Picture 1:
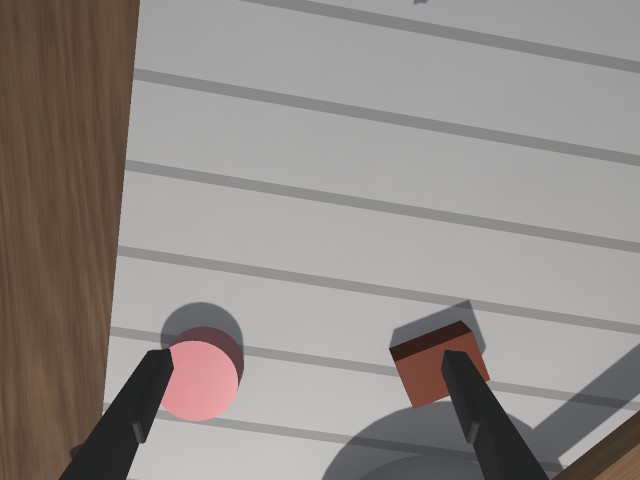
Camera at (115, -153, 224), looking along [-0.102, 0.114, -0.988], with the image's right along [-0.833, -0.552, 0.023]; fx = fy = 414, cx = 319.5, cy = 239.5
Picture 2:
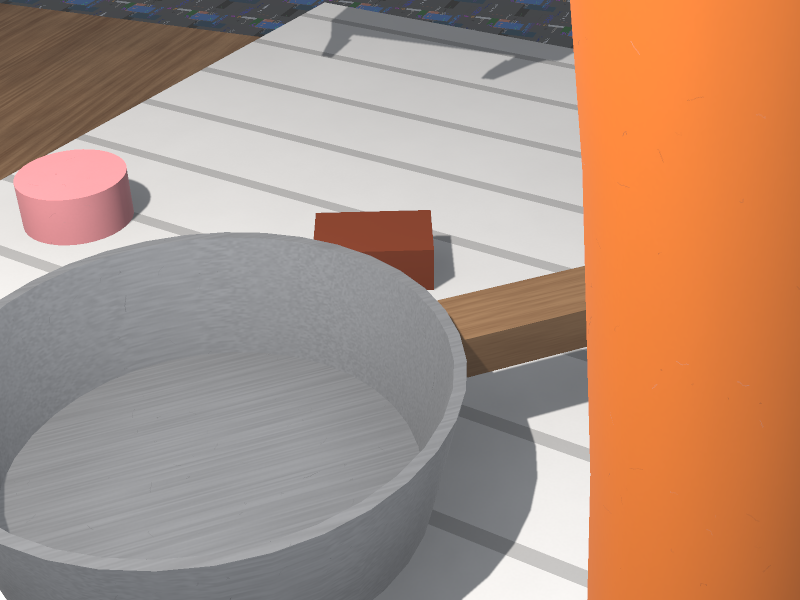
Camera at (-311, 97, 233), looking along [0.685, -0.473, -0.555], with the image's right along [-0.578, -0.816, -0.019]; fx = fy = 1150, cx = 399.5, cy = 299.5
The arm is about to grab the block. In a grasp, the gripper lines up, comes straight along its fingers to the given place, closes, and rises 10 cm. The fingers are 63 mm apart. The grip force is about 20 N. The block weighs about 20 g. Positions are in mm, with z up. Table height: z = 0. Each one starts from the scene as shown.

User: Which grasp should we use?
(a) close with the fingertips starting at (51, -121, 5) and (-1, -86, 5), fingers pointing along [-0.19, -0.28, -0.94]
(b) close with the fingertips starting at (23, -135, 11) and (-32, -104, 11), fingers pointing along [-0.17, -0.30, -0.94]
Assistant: (b)

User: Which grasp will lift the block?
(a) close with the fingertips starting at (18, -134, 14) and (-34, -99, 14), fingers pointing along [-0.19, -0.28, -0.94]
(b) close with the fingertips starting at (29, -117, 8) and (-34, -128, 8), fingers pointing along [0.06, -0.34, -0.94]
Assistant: (a)

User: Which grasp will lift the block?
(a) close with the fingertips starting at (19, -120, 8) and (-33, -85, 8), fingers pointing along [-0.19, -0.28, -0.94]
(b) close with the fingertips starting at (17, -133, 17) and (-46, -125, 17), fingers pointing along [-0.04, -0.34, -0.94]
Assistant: (a)

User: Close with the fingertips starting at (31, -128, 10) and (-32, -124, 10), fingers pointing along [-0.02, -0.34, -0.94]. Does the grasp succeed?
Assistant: No.

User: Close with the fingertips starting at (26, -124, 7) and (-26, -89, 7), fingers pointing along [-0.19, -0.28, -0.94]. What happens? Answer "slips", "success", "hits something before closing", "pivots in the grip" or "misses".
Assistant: success

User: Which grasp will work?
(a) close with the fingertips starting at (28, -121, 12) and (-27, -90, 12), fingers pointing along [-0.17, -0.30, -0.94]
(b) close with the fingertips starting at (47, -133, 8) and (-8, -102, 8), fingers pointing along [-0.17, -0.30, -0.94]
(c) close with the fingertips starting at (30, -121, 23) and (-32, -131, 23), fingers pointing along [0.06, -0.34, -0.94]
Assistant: (a)

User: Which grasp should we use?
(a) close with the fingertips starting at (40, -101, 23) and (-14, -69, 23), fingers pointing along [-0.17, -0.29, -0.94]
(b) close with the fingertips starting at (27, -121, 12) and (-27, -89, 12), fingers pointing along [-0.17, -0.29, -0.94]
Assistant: (b)
